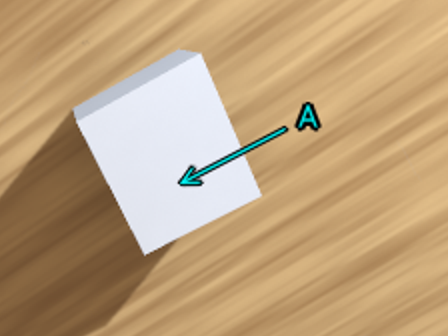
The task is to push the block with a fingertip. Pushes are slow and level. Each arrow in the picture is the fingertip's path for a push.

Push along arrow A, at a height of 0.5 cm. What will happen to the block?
It slides, and turns clockwise by about 45° (seen from above).
